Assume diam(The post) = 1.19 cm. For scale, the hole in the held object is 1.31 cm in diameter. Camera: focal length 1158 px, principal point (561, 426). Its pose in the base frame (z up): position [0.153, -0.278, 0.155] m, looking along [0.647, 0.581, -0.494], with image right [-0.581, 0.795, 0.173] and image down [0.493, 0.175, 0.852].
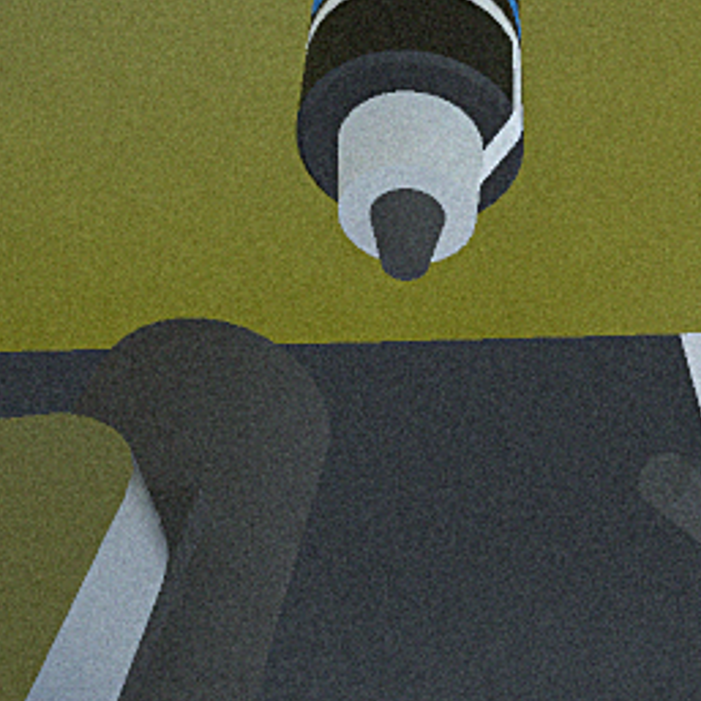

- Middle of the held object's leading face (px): (212, 417)
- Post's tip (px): (405, 264)
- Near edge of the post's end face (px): (408, 248)
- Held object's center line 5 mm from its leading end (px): (194, 459)
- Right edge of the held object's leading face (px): (329, 438)
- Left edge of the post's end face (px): (381, 261)
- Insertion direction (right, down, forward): [-0.04, -0.81, 0.58]
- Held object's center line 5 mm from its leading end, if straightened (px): (202, 477)
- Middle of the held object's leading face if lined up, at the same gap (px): (398, 402)
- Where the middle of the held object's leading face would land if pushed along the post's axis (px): (235, 279)

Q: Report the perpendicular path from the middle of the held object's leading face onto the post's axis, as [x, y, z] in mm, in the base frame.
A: [-8.5, 9.8, 1.6]

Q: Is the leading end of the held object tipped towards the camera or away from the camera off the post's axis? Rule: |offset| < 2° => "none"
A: Away

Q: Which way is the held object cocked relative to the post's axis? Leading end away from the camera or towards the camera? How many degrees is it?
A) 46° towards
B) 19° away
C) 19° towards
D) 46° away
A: B

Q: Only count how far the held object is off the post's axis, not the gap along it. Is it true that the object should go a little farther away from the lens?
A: No

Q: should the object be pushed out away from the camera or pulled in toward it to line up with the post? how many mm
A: pulled in toward the camera, 4.2 mm

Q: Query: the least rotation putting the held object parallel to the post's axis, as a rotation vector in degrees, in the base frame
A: [-14, 15, 2]

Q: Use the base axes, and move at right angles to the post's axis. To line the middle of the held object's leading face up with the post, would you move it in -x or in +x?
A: -x

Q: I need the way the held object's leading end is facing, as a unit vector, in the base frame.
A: [0.26, 0.38, -0.89]

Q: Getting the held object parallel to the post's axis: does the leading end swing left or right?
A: Left

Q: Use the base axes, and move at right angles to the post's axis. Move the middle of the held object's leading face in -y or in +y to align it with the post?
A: +y
